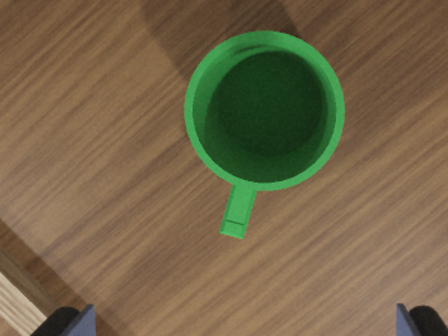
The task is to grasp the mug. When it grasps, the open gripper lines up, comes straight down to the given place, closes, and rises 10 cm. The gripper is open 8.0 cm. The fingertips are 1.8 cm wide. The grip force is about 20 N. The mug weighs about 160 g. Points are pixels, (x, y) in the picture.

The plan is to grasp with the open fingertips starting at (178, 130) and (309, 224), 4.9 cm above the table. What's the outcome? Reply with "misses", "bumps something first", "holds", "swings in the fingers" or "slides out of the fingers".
holds
